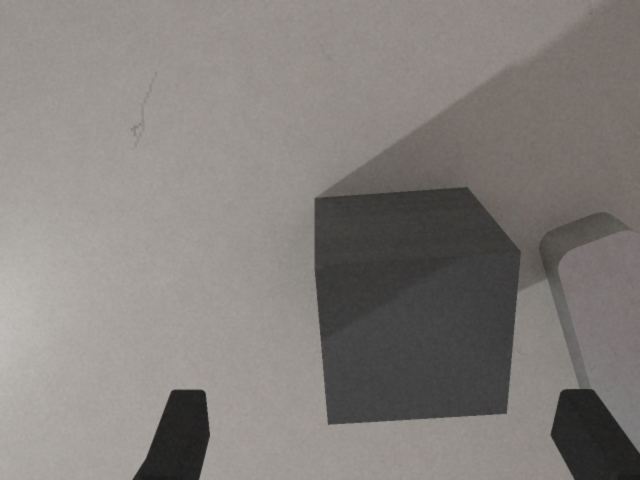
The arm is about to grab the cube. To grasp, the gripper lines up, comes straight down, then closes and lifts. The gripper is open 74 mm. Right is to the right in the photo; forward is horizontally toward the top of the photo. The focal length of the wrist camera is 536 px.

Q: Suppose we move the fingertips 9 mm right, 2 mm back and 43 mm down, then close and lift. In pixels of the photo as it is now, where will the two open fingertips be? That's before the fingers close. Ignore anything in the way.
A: (268, 313) and (523, 313)

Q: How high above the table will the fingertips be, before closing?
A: 12 mm

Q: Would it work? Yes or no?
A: Yes
